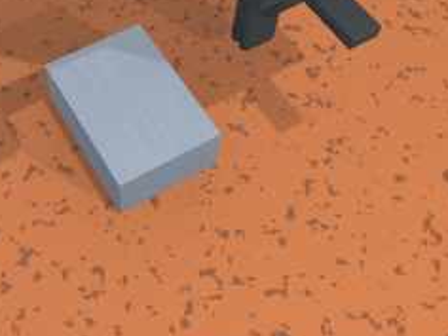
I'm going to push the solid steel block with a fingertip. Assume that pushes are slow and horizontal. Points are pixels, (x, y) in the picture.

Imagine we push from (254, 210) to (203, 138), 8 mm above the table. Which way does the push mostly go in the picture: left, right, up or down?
up

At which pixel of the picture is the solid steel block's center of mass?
(130, 114)

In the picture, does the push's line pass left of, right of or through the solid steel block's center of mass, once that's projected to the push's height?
Right of it

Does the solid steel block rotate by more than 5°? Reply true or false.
true
